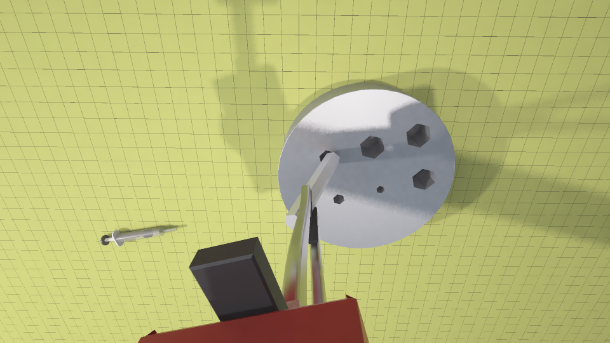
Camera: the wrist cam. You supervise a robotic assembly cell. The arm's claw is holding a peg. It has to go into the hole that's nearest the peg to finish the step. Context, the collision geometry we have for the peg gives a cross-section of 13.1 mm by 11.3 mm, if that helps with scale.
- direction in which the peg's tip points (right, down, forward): [0.36, -0.50, 0.79]
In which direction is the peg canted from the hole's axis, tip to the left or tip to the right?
right
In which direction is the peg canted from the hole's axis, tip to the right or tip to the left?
right
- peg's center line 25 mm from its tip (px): x=323, y=173
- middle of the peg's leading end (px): x=332, y=158
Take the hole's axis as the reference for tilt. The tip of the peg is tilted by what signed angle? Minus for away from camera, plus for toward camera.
+3°
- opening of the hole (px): x=327, y=158
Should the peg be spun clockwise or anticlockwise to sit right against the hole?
anticlockwise
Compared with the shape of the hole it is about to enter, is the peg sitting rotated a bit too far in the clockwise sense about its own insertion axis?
Yes
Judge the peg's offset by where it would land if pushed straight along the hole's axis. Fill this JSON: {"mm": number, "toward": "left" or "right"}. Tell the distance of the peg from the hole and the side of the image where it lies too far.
{"mm": 4, "toward": "right"}
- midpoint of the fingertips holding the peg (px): x=310, y=199
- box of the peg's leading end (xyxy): [325, 152, 339, 165]
